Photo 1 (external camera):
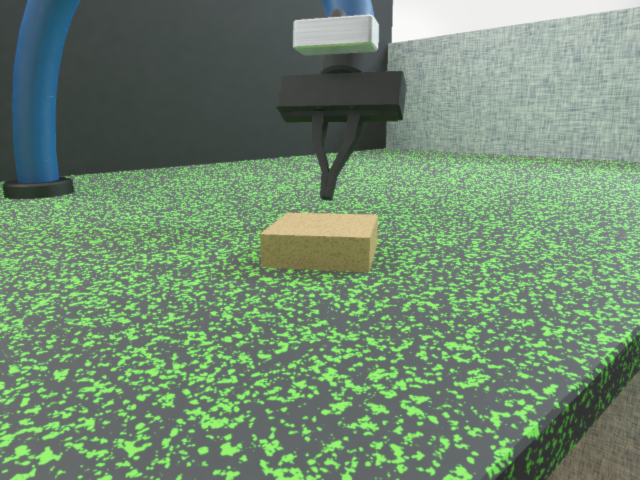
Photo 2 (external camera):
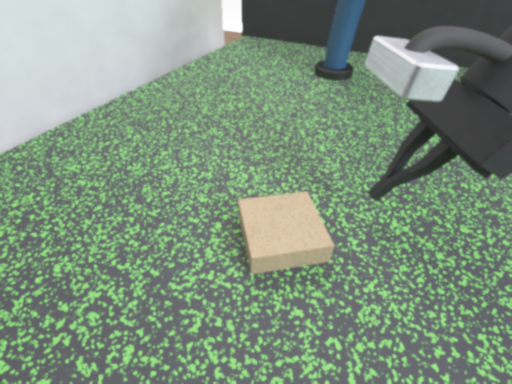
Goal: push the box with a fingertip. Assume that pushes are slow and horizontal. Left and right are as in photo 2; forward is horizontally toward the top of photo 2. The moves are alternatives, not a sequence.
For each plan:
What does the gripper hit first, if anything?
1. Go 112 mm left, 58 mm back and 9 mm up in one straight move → Nothing
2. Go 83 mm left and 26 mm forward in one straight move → Nothing
